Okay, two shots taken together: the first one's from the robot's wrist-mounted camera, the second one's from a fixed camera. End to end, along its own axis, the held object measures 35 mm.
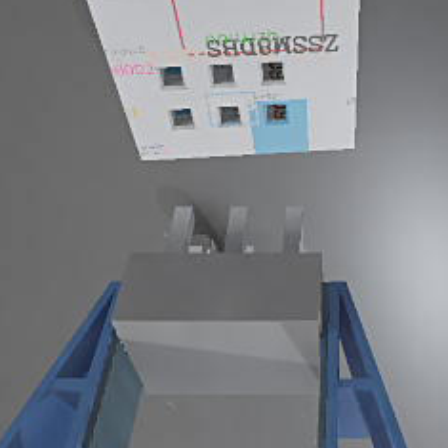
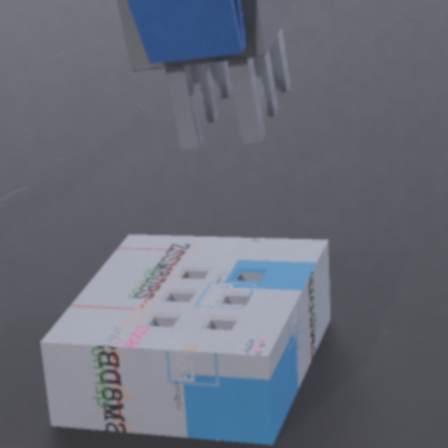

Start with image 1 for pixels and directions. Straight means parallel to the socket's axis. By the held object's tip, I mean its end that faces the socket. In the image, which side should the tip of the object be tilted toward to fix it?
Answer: Left
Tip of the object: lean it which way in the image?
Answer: Left
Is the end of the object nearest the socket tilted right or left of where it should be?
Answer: right
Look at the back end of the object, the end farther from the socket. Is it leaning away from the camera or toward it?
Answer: Toward it
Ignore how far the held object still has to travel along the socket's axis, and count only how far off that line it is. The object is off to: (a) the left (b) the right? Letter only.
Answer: b
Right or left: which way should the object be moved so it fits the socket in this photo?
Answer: left
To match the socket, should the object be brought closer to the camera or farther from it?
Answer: Closer
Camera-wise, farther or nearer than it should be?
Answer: Farther
